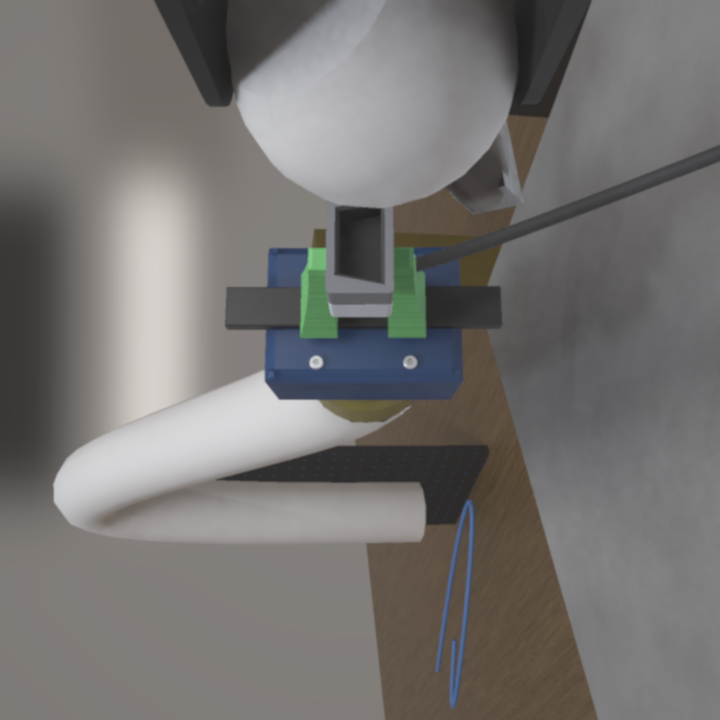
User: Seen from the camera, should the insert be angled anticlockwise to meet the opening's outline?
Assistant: No
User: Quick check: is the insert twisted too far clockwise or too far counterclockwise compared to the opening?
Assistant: counterclockwise
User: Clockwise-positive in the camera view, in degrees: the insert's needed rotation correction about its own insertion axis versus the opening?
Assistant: 8°
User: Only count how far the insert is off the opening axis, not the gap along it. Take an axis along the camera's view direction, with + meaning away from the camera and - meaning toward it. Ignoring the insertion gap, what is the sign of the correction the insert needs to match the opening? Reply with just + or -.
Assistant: -
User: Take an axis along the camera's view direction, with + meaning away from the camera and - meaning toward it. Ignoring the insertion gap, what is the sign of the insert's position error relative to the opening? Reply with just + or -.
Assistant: +
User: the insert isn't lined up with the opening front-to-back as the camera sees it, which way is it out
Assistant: back, away from the camera
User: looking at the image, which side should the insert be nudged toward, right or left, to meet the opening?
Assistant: left
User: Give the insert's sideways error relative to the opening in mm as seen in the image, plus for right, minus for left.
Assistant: +30.7 mm
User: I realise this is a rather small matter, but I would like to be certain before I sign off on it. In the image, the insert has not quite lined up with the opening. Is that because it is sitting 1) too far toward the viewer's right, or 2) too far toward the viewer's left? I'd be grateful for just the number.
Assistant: 1
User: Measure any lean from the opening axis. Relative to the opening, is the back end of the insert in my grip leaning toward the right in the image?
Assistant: No
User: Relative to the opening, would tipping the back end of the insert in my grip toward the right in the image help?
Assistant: Yes
